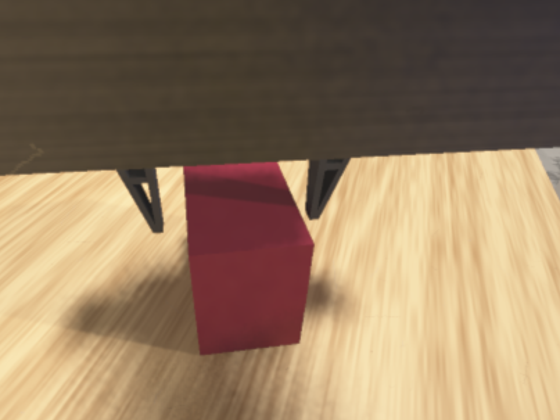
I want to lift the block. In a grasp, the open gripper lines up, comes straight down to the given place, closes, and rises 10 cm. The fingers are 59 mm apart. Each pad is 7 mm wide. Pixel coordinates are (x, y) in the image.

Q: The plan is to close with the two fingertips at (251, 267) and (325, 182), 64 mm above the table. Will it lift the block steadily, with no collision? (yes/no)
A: no
